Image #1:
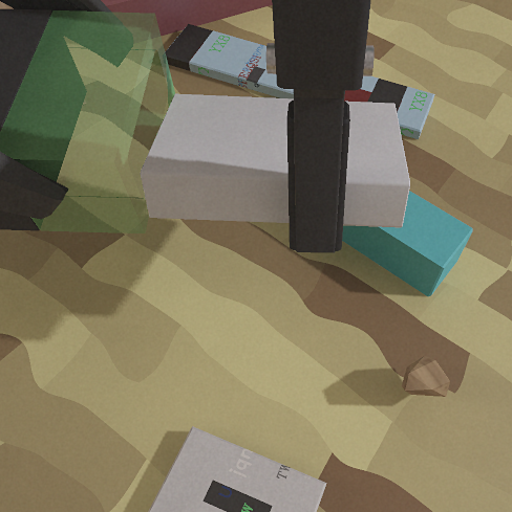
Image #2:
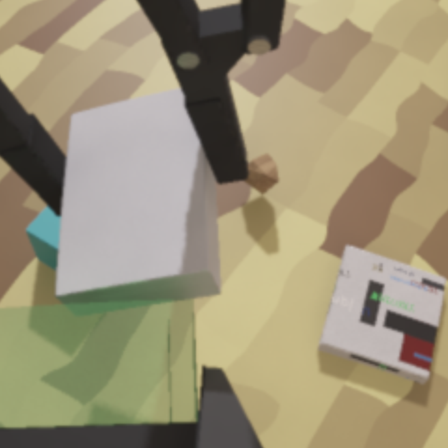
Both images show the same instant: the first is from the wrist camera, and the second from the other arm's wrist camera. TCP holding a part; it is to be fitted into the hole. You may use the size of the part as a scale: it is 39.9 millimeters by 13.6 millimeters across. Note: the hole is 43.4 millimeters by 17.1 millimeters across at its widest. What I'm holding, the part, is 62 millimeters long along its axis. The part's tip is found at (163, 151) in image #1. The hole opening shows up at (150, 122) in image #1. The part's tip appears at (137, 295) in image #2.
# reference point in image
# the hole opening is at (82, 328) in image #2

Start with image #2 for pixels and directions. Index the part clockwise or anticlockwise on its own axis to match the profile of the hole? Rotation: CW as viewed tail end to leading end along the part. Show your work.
Across its leading end, its midline runs from (65, 307) to (216, 283)
Matched to the hole, that would run from (58, 298) to (218, 293)
So it's rolled about 16° clockwise
Answer: Anticlockwise

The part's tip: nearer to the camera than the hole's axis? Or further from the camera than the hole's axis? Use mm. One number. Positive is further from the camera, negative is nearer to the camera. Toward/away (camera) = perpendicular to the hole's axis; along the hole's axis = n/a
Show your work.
Image #2: leading end at (137, 295), hole at (82, 328)
Image #1: leading end at (163, 151), hole at (150, 122)
Let g be the gap along the axis, d the offset away from image #2's camera, and s the offset to the right in image #2
s ≈ 13.7 mm
In image #2 it looks 8.6 mm out along the axis: 0.92 g - 0.39 d + 0.02 s = 8.6
In image #1 it looks 2.9 mm out along the axis: 0.96 g + 0.22 d - 0.17 s = 2.9
Solving: g = 6.7 mm, d = -5.5 mm
Answer: -5.5

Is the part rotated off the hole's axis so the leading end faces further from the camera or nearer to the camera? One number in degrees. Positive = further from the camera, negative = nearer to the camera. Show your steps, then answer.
Leading end at (137, 295)
50 mm back along its center line: (140, 141)
If it were straight, that would be at (139, 139)
The difference has a component of 1.5 px further from the camera
At about 2.19 px/mm, that's 1.5 / 2.19 = 0.7 mm
Its tail end leans asin(0.7 / 50) = 1° that way, so its leading end points nearer to the camera
Answer: -1
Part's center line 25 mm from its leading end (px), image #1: (259, 155)
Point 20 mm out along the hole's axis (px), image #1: (221, 124)
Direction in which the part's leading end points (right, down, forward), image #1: [-1.00, -0.04, -0.02]
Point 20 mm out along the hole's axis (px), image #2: (85, 258)
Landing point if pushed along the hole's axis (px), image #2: (137, 319)
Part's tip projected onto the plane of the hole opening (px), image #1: (137, 150)

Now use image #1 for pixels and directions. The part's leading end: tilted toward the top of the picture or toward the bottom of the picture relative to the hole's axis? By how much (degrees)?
Up, 1°

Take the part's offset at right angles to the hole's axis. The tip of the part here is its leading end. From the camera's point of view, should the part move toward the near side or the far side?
Toward the far side.

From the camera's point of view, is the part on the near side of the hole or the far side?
The near side.
